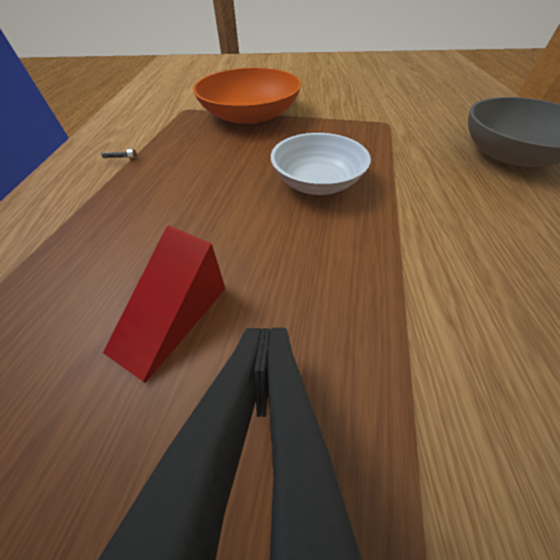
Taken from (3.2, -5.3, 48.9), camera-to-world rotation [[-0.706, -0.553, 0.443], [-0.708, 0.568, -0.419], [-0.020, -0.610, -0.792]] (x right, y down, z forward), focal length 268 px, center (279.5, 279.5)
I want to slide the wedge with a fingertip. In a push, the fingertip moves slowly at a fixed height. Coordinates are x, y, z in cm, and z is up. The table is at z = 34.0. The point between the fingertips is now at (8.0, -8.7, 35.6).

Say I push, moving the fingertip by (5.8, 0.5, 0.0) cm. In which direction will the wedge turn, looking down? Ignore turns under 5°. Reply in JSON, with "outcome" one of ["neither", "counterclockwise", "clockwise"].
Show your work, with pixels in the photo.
The push goes from (266, 346) to (195, 289).
In the photo, it goes mostly left.
The center of mass is at (174, 293).
The push's line passes above the center of mass.
Pushing left, above the center of mass, turns it counterclockwise.
Answer: {"outcome": "counterclockwise"}
